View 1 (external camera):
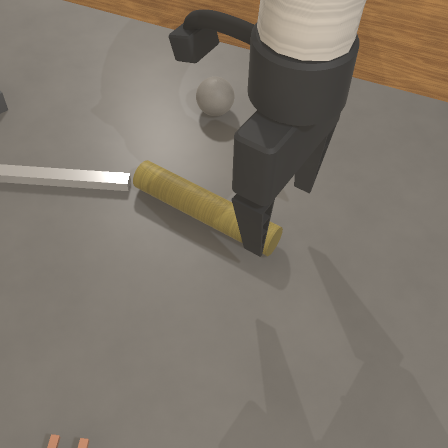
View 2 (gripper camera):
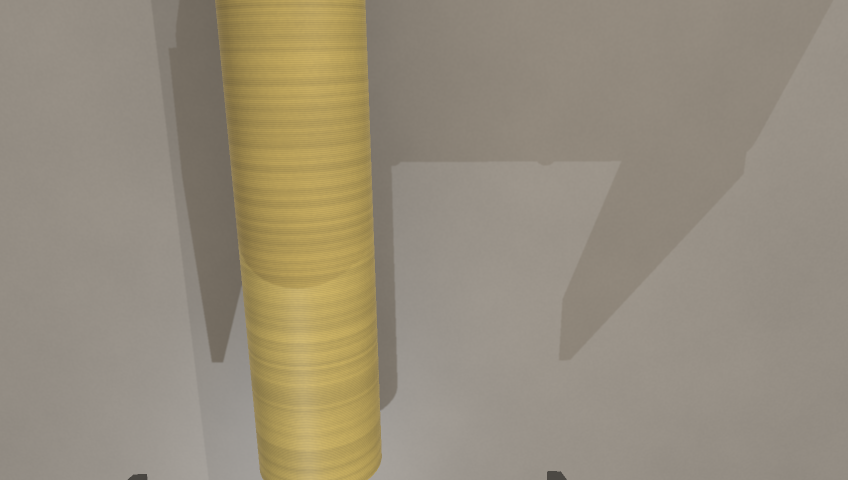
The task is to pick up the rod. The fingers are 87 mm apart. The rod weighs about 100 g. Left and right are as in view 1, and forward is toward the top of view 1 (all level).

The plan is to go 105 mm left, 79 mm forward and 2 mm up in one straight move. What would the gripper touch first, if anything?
Nothing
